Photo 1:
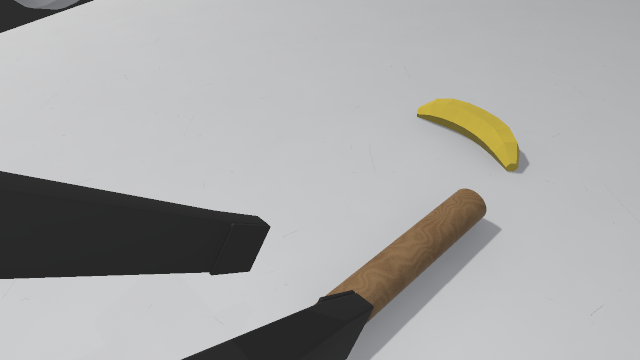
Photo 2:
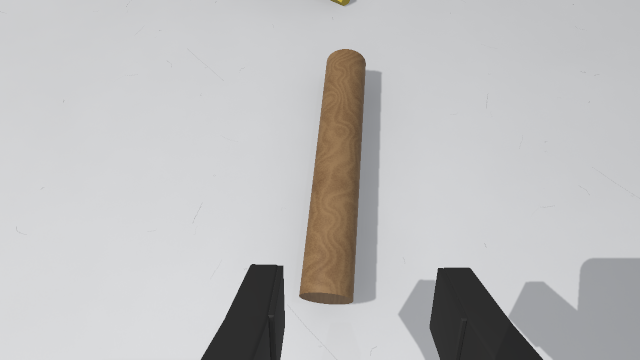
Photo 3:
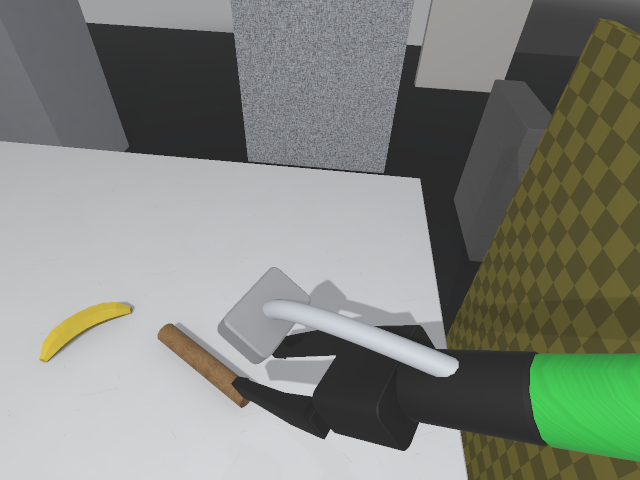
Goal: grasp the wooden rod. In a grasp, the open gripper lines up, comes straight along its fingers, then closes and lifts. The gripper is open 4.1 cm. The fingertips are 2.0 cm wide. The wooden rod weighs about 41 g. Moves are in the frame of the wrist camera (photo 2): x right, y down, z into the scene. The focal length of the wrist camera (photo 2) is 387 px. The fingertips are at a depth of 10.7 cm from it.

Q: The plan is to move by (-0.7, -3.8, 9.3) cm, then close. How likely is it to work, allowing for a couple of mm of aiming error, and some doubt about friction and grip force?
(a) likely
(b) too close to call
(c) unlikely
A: a
